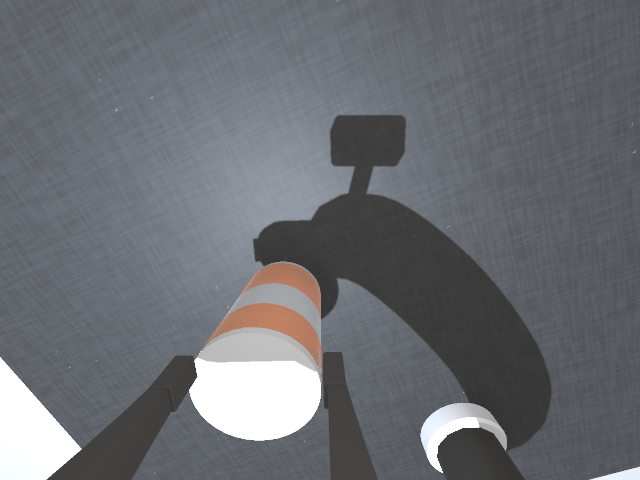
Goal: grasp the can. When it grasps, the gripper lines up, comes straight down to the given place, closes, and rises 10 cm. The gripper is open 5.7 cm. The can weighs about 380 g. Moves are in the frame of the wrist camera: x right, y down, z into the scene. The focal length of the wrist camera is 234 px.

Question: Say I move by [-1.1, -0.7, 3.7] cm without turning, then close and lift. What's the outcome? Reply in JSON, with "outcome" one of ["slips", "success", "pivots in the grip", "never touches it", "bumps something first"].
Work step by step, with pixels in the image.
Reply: Open fingertips: [209, 321] and [303, 319]
Their height above the table: 9.1 cm
Way in: clear.
The fingers overlap it by 1.9 cm from their tips.
They meet a corner or a slope.
That's too steep for friction to hold.
Answer: {"outcome": "slips"}

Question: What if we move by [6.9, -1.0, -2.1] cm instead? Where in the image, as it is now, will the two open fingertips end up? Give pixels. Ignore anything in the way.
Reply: [357, 370] and [517, 366]

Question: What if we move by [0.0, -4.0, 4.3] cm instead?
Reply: [232, 266] and [322, 264]

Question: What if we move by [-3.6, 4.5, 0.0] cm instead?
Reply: [115, 466] and [242, 464]

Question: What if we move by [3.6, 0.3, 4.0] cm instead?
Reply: [289, 335] and [381, 333]
